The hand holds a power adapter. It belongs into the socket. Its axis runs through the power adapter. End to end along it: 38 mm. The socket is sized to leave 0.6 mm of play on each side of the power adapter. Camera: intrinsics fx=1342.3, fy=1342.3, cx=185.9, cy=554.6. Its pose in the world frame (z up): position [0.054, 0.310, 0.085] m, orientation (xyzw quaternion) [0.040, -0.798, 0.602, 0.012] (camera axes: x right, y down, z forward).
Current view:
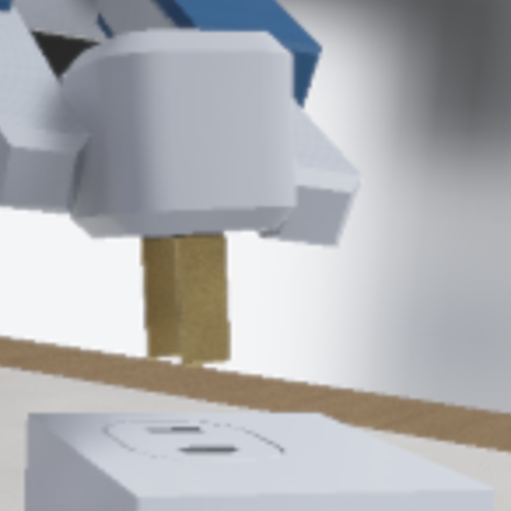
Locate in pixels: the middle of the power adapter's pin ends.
(187, 361)
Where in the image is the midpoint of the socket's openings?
(191, 439)
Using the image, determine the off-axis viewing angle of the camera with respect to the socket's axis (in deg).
78.9
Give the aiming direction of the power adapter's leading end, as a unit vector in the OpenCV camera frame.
[0.05, 0.97, 0.23]
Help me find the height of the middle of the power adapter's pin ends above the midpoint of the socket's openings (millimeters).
11
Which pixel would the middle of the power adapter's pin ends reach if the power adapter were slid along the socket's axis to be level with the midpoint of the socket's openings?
(181, 446)
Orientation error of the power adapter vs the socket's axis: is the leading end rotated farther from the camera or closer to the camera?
Closer
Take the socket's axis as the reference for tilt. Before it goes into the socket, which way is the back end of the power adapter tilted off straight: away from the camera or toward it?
The back end is tilted 2.9° away from the camera.
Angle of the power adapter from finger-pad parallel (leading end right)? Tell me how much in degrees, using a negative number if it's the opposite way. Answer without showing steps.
8.5
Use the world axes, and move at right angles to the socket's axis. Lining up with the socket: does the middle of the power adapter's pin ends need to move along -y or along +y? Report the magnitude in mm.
Hard to tell from this view: probably between 12 mm -y and 1 mm -y. A closer look or another angle would help.
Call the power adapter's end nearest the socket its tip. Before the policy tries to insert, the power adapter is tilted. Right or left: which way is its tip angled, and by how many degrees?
Right, 6.7 degrees
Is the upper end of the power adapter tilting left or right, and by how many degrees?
Left, 6.7 degrees
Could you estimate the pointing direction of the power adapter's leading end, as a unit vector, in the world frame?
[-0.12, 0.05, -0.99]
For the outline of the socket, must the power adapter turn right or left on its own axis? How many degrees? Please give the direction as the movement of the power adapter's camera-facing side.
0.5° left
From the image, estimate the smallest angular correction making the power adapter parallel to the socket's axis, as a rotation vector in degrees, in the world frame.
[-3, -7, 0]
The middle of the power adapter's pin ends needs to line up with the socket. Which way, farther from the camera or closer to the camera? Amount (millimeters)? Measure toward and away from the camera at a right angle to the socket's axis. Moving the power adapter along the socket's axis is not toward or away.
Can't tell exactly from this view: somewhere between 2 mm farther and 13 mm farther. I'd look again from closer, or from another side.
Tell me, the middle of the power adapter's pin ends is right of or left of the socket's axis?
Left
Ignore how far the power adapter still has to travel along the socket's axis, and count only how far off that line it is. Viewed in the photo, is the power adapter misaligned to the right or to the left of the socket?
Left
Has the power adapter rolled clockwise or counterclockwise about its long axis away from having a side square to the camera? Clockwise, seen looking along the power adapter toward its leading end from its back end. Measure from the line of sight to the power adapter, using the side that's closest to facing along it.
Counterclockwise
